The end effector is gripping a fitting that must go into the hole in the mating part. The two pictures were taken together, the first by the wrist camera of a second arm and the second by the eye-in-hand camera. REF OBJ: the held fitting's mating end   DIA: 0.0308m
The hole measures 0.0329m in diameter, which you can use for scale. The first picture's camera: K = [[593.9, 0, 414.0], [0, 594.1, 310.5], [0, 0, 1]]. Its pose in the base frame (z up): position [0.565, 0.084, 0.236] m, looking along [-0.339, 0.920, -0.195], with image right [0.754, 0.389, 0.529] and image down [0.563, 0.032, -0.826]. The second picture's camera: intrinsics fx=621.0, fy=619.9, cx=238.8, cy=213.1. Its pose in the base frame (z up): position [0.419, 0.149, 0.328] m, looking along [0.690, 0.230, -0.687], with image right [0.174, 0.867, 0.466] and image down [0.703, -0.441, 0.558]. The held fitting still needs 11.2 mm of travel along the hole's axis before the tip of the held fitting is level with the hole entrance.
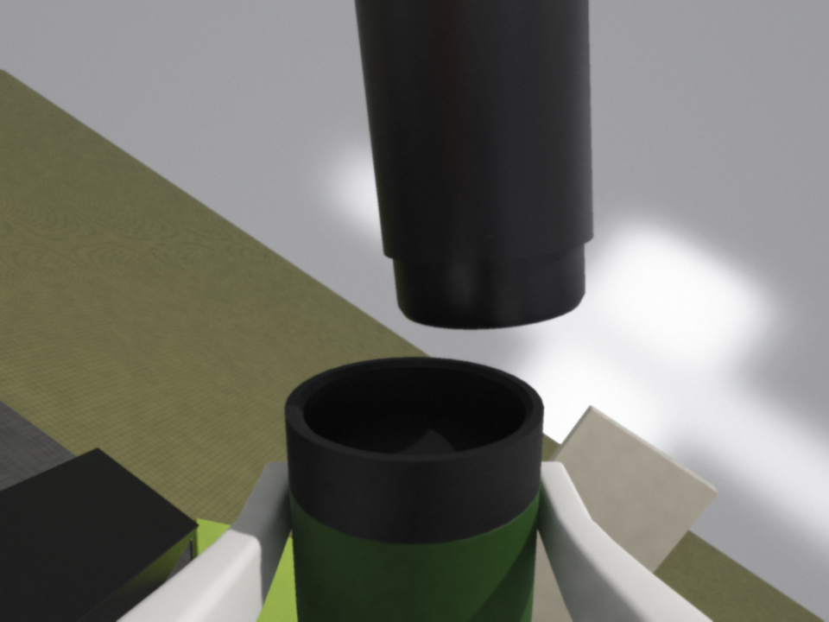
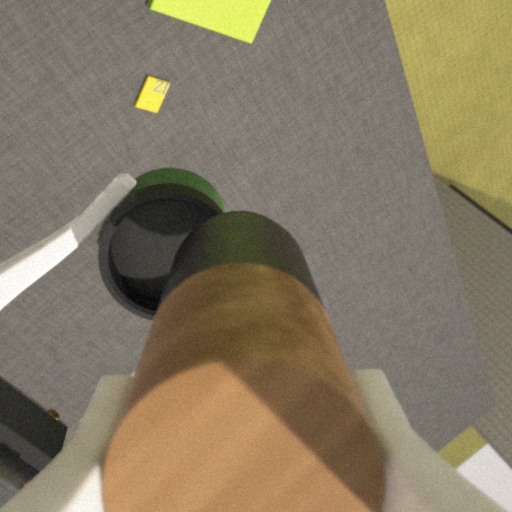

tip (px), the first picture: [490, 302]
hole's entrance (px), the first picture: [414, 398]
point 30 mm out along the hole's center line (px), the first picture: [414, 193]
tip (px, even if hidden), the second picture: [239, 267]
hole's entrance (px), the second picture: [167, 259]
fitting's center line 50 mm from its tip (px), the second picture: [241, 347]
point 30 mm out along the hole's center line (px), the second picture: [164, 303]
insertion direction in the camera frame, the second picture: [-0.09, -0.27, 0.96]
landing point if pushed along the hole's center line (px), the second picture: [235, 253]
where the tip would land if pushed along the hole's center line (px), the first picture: [487, 366]

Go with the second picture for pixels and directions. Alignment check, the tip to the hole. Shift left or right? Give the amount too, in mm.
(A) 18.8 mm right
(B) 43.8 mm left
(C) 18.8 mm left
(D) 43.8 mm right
C

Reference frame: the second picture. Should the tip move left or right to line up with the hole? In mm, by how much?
left, 18.8 mm

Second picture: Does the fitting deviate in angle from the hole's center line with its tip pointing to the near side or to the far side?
far side

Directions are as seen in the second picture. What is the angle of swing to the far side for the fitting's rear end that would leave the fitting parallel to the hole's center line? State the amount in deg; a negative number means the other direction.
4

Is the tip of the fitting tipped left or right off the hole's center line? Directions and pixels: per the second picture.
right

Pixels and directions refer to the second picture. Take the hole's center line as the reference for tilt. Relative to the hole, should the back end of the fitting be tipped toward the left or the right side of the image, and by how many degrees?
Toward the right side, 4 degrees
